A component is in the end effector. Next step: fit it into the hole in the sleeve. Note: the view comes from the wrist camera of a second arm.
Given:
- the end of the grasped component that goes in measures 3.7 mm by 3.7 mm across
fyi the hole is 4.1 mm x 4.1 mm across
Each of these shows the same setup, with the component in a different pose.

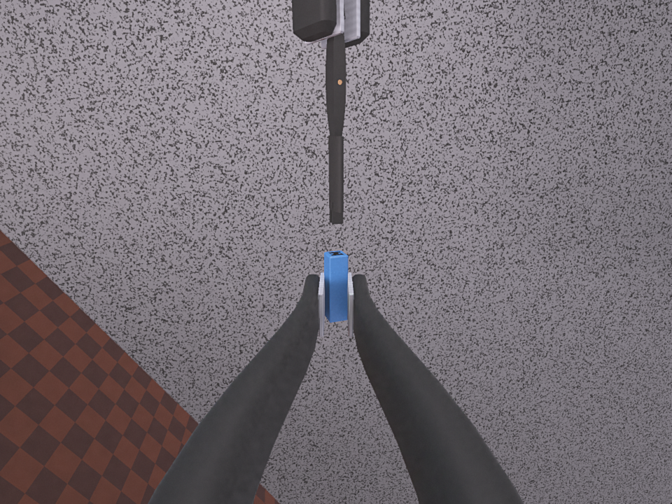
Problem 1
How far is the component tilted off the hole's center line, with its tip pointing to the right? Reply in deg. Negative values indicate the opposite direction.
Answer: 0
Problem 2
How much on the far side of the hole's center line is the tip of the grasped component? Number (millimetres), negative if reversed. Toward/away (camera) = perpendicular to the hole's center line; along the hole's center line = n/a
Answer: -0.1
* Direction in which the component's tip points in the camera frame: [0.00, 0.95, 0.31]

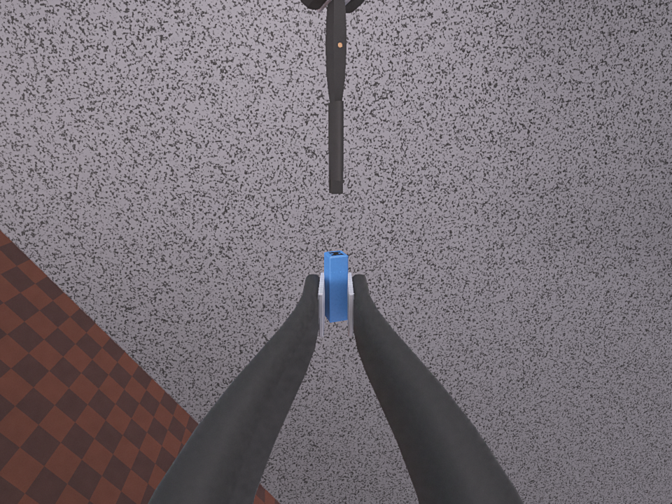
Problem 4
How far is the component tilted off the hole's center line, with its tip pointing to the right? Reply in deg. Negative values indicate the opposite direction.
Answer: 0
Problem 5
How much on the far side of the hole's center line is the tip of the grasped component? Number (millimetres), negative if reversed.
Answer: 0.0
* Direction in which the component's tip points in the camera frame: [0.00, 0.96, 0.28]

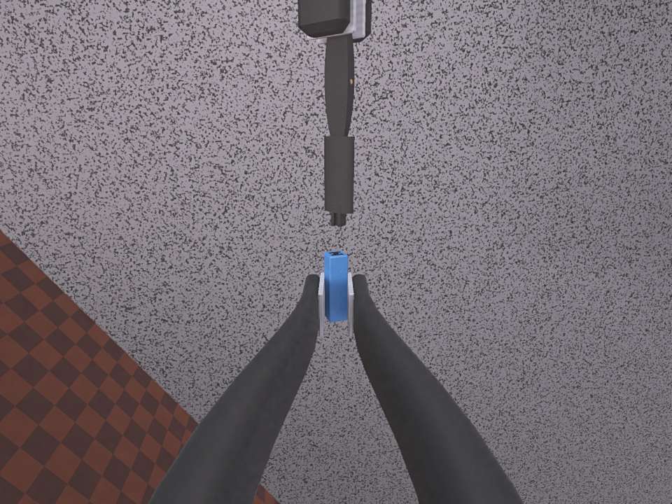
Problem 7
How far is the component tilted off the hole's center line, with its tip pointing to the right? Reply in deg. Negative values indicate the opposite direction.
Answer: 0
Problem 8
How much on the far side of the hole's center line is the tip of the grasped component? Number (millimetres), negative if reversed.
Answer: -3.4
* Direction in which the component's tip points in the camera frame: [0.00, 0.95, 0.31]
